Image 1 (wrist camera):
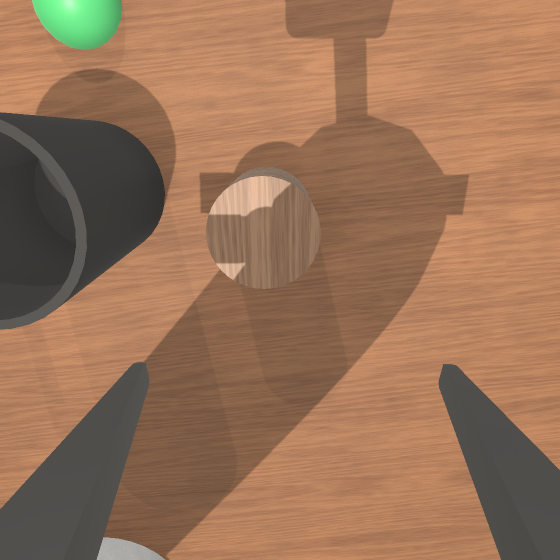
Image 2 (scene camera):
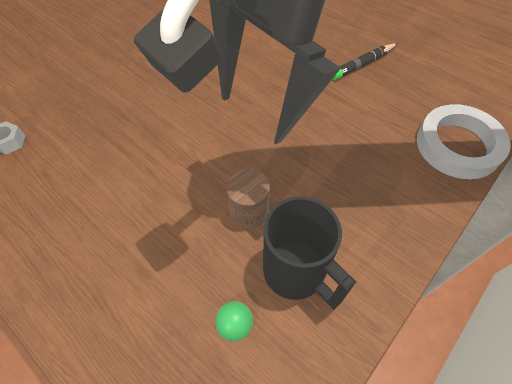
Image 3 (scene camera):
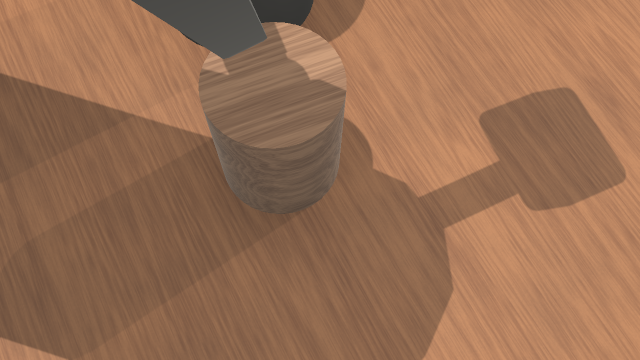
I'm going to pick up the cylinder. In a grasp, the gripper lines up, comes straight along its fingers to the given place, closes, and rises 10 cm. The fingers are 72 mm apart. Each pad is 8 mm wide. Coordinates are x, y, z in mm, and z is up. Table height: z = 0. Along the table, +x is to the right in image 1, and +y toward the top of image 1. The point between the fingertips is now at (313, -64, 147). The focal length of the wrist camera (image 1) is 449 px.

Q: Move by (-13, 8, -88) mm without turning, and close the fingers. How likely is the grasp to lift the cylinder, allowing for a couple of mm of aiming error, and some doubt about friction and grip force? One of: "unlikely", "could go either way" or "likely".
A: could go either way

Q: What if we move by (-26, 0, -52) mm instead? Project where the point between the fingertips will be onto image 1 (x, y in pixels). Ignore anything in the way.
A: (216, 299)

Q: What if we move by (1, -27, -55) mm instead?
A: (290, 362)

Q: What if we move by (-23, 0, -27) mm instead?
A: (215, 328)

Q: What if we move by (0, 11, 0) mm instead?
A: (294, 333)

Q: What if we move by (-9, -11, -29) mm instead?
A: (263, 355)

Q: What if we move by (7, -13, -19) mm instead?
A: (315, 378)

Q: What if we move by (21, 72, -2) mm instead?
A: (400, 48)

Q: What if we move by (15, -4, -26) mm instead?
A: (342, 341)
